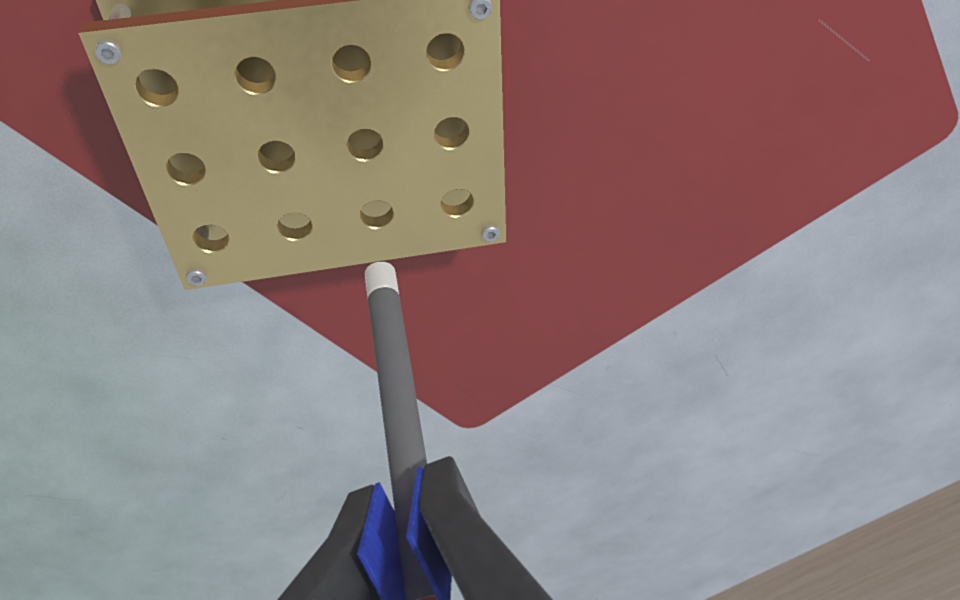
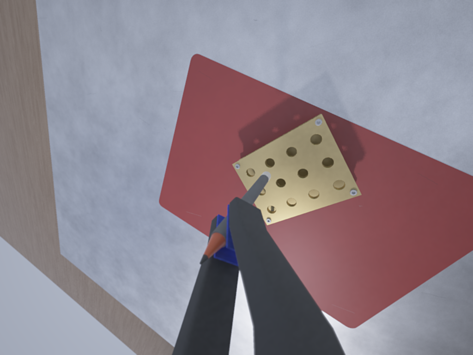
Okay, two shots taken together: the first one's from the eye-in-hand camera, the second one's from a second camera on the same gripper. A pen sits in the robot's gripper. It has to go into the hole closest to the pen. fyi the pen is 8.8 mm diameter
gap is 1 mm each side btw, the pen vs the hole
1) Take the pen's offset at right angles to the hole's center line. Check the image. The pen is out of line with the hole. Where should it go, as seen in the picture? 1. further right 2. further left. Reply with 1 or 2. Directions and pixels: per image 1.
1
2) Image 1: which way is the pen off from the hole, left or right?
left
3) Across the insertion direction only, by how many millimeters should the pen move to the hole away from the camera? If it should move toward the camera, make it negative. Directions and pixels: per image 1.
+5 mm
